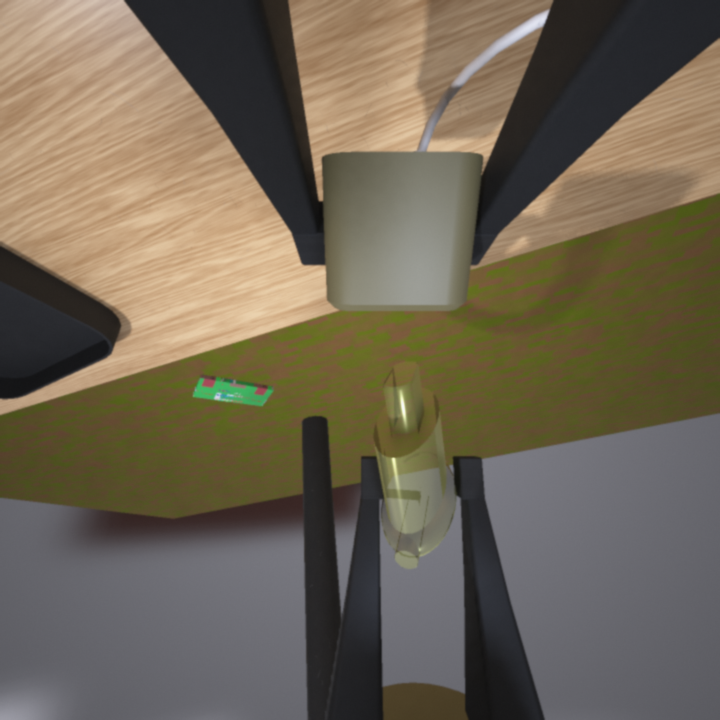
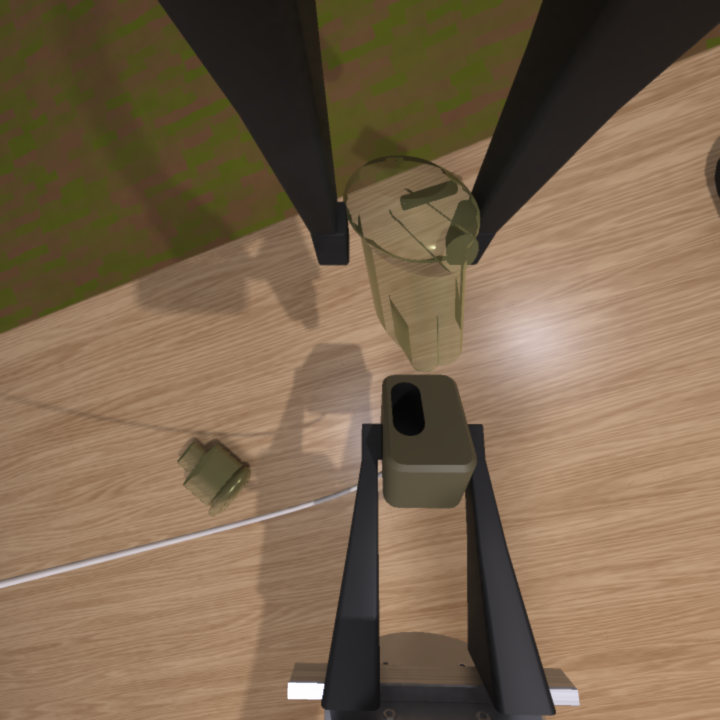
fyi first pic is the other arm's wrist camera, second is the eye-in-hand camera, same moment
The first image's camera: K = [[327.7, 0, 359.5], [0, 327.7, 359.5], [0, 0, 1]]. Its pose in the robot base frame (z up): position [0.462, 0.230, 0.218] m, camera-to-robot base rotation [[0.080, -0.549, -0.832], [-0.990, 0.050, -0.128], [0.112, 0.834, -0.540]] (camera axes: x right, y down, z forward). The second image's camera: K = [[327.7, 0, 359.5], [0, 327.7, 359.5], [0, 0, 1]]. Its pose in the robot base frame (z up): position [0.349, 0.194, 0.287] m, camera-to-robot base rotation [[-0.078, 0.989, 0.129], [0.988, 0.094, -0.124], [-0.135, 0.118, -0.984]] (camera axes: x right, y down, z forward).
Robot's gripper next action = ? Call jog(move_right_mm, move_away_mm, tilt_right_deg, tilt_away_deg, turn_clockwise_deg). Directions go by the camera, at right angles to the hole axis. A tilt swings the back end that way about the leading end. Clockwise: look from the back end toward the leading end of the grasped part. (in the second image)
jog(-0.6, -3.9, 9, 6, 18)
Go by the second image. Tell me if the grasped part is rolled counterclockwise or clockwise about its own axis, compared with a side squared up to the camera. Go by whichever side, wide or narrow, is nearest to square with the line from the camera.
counterclockwise
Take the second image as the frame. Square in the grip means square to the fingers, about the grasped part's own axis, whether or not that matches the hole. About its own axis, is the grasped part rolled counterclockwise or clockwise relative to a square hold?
counterclockwise
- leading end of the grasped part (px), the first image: (401, 372)
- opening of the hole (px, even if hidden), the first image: (411, 291)
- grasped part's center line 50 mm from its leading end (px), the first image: (417, 483)
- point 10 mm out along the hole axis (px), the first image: (409, 321)
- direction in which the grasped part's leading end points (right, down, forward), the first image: [-0.17, -0.94, -0.29]
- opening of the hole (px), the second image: (407, 407)
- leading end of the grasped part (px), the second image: (416, 349)
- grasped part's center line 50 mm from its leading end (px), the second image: (404, 225)
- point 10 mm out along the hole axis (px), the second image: (409, 392)
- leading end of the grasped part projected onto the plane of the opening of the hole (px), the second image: (409, 400)
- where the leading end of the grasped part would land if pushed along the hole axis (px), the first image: (405, 289)
